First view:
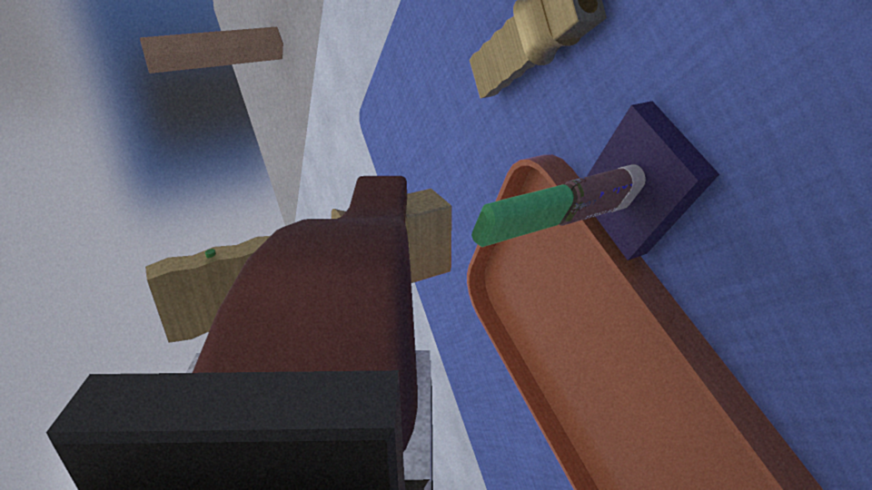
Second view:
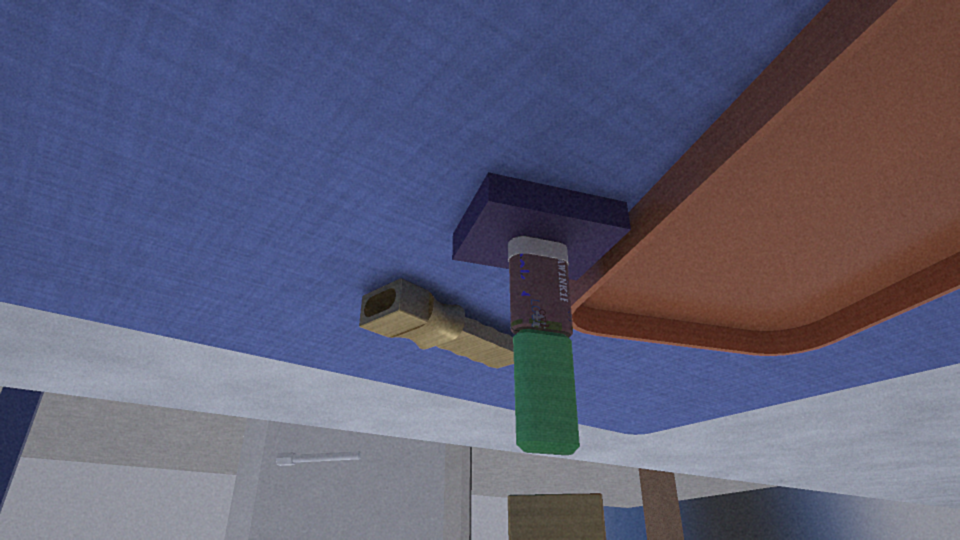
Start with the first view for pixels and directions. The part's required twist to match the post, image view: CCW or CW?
CW
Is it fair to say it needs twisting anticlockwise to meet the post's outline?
No
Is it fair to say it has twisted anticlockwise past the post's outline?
Yes
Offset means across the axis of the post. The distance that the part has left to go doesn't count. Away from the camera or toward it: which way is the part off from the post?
away
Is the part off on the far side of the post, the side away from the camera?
Yes
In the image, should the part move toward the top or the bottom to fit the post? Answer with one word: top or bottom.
bottom
